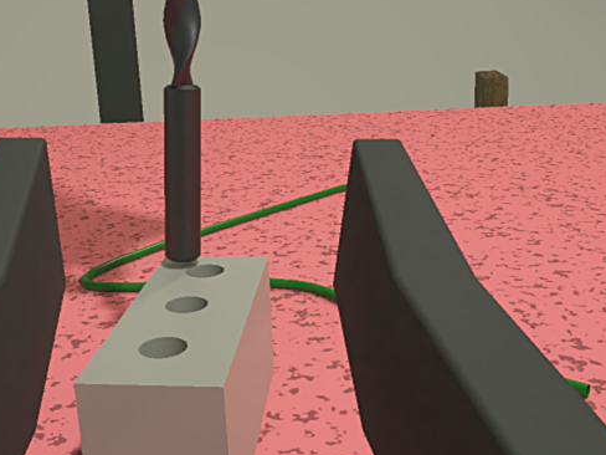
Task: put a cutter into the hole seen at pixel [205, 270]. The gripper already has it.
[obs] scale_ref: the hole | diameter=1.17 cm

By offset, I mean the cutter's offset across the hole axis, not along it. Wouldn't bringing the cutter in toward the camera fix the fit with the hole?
Yes
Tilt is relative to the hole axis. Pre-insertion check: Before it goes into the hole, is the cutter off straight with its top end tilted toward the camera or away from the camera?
Its top end is tilted 4° away from the camera.
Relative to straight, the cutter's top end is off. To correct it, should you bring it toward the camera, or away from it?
toward
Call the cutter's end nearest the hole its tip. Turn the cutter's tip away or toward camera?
away
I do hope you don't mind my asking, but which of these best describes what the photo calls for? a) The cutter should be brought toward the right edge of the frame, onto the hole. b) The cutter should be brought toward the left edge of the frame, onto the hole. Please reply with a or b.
a
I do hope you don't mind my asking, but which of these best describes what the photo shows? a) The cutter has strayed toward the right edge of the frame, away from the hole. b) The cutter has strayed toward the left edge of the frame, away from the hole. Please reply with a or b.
b
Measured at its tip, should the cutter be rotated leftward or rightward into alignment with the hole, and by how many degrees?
Rightward, 4°
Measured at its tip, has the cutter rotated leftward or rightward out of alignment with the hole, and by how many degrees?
Leftward, 4°
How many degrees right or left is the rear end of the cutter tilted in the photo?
4° right.
